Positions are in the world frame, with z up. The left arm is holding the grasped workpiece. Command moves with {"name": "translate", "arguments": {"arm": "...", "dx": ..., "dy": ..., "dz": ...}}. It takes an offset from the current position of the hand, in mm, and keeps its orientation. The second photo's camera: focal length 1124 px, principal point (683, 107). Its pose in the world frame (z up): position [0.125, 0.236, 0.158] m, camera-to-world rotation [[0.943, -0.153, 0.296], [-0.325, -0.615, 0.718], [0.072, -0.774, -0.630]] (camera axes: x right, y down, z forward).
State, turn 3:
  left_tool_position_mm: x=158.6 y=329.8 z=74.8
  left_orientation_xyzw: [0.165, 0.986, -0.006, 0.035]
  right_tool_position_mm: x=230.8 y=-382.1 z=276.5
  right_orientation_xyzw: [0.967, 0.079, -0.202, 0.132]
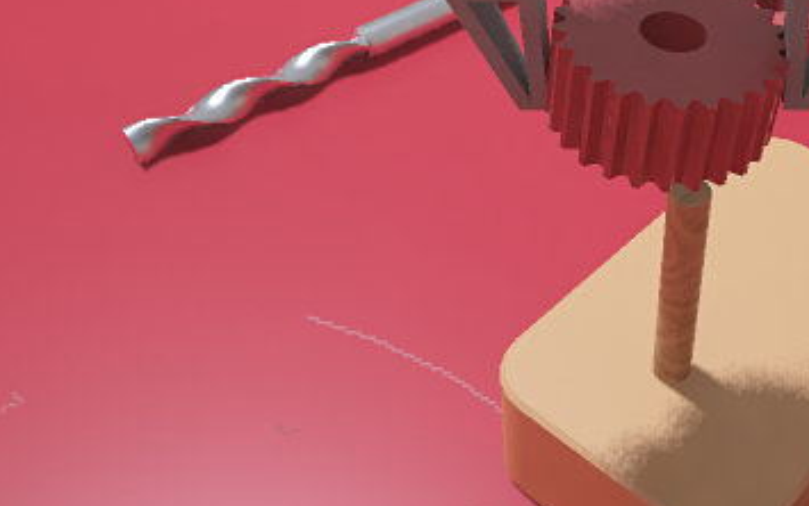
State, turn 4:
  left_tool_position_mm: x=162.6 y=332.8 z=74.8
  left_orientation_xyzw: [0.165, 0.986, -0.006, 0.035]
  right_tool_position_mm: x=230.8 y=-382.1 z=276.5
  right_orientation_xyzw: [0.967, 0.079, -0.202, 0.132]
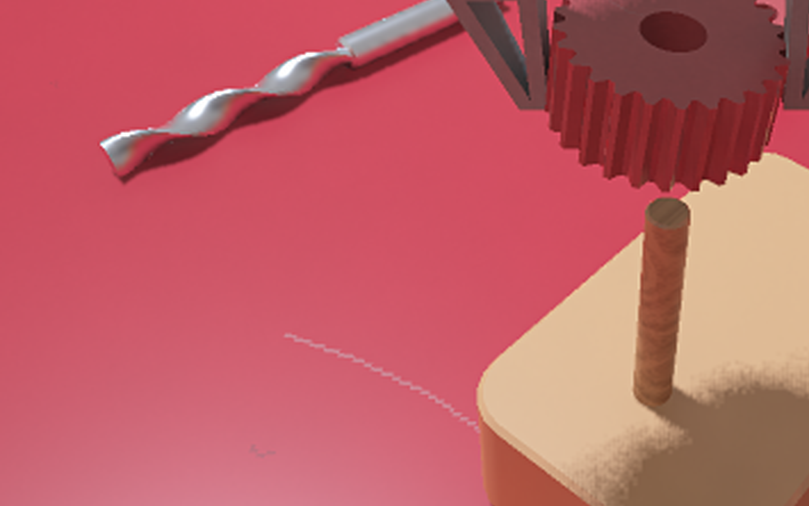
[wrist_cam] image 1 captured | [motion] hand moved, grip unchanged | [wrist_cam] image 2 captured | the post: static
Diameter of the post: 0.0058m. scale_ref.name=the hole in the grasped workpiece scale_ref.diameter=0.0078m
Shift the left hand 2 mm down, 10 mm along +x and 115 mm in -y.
{"name": "translate", "arguments": {"arm": "left", "dx": 10.0, "dy": -115.0, "dz": -2.0}}
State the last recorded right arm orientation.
[0.967, 0.079, -0.202, 0.132]
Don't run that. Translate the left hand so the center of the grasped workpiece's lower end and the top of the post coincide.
{"name": "translate", "arguments": {"arm": "left", "dx": 1.0, "dy": -3.3, "dz": -13.5}}
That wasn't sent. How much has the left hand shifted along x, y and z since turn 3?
x=4.0 y=3.0 z=0.0
